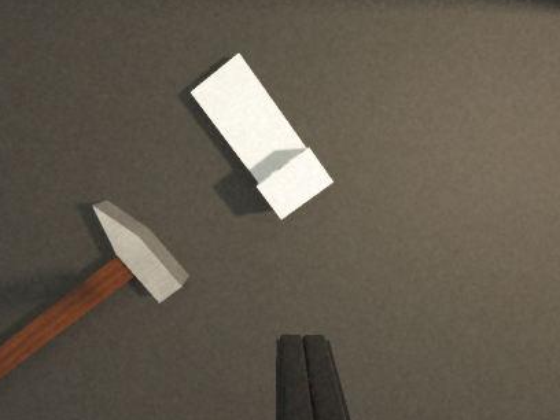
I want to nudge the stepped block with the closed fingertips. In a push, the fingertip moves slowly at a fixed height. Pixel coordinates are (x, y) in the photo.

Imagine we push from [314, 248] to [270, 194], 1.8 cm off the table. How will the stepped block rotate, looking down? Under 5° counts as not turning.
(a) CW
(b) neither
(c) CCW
a
